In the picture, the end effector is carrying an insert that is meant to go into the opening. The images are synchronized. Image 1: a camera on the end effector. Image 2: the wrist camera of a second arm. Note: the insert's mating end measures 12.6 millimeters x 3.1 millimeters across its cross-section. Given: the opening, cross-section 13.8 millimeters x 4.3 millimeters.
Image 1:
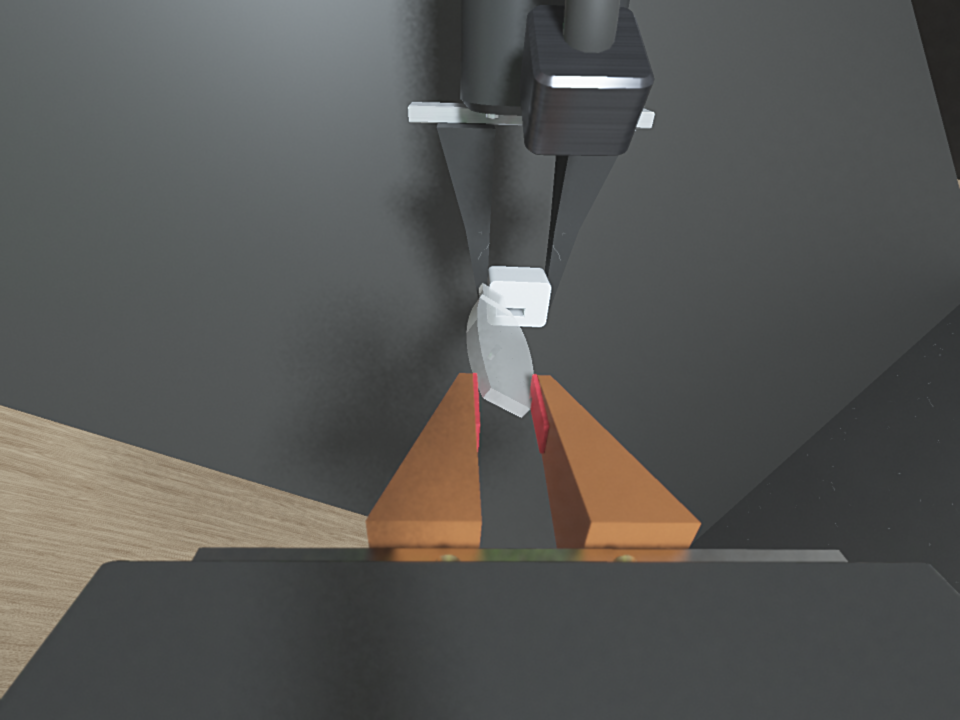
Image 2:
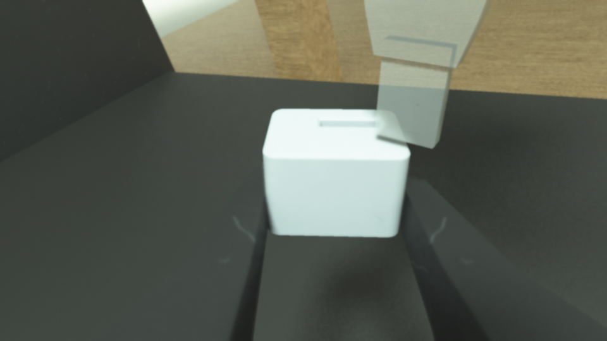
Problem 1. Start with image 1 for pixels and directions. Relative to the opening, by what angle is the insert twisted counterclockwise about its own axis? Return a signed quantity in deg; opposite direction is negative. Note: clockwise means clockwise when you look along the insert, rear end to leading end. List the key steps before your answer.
Across its leading end, its midline runs from (481, 285) to (501, 298)
Matched to the opening, that would run from (479, 291) to (503, 292)
So it's rolled about 31° clockwise
Final answer: -31
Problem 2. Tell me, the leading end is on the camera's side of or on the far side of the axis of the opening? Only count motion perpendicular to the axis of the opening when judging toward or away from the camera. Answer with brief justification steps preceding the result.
Image 1: leading end at (491, 291), opening at (510, 312)
Image 2: leading end at (405, 138), opening at (349, 122)
Let g be the gap along the axis, d the offset away from image 1's camera, and s the offset to the right in image 1
s ≈ -7.6 mm
In image 1 it looks -11.8 mm out along the axis: 0.45 g + 0.89 d + 0.03 s = -11.8
In image 2 it looks -2.8 mm out along the axis: 0.91 g + 0.4 d - 0.13 s = -2.8
Solving: g = 2.0 mm, d = -14.0 mm
Final answer: Camera's side
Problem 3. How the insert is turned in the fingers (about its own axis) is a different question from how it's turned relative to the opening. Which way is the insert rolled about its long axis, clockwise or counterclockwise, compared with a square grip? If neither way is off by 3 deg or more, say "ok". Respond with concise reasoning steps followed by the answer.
Across its leading end, its midline runs from (481, 285) to (501, 298)
Square in the fingers, that would run from (479, 291) to (503, 292)
So it's rolled about 31° clockwise
Final answer: Clockwise
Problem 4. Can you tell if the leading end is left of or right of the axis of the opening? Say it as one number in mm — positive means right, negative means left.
-7.6
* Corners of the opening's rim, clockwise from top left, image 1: (497, 308), (524, 309), (523, 316), (496, 315)
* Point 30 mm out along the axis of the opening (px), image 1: (516, 342)
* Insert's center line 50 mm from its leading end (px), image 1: (498, 343)
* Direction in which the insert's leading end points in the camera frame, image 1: [-0.03, -0.54, 0.84]
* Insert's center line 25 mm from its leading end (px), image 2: (424, 9)
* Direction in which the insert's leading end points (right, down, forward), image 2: [0.01, 0.85, 0.53]
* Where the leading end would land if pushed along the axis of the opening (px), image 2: (404, 146)
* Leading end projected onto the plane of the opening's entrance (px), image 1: (491, 290)
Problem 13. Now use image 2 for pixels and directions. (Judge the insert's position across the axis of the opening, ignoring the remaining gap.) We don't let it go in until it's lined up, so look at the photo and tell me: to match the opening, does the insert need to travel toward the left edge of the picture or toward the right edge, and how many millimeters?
Toward the left edge, 12.3 mm
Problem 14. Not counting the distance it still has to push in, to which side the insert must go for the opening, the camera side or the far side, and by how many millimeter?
To the far side, 9.9 mm.
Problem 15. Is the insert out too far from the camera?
No
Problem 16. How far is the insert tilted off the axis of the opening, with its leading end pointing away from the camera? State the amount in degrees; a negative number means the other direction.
0
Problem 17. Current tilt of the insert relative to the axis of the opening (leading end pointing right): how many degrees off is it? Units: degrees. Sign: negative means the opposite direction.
0
